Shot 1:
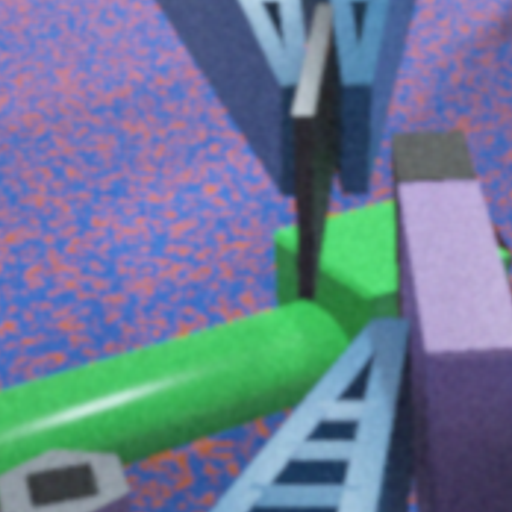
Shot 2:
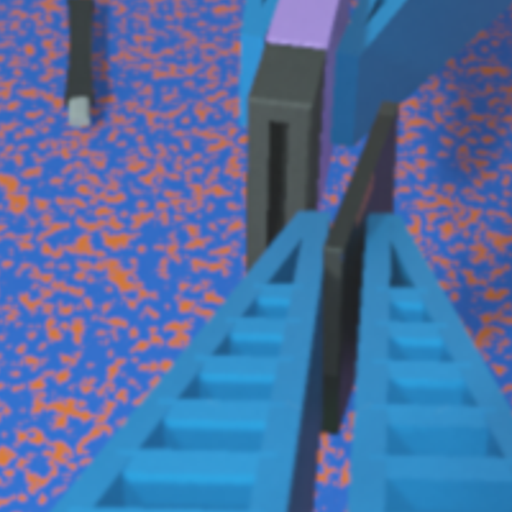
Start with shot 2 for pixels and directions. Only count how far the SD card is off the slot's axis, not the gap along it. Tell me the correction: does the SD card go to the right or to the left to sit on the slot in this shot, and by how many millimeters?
To the left, 13.2 millimeters
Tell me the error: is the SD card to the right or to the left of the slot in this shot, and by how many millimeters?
To the right, 13.2 millimeters
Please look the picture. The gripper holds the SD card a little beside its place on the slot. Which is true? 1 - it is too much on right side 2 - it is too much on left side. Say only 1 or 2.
1
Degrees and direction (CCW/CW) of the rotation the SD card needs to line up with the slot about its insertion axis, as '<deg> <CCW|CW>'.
3 CW
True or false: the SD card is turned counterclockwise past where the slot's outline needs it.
True
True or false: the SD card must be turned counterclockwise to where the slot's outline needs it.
False
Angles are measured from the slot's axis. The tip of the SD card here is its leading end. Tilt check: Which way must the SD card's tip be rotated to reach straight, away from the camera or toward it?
The tip must be rotated 5° toward the camera.
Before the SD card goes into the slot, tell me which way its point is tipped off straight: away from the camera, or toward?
Away
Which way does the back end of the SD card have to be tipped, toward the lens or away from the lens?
Away from the lens
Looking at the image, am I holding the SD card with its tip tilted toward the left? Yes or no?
No
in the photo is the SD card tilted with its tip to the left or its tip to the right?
right
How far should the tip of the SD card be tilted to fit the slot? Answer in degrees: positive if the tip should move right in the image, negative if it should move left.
-6°
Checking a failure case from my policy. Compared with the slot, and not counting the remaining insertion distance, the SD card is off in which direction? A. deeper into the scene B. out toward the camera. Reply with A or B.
B
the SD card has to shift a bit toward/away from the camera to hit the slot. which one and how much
away, 6.6 mm
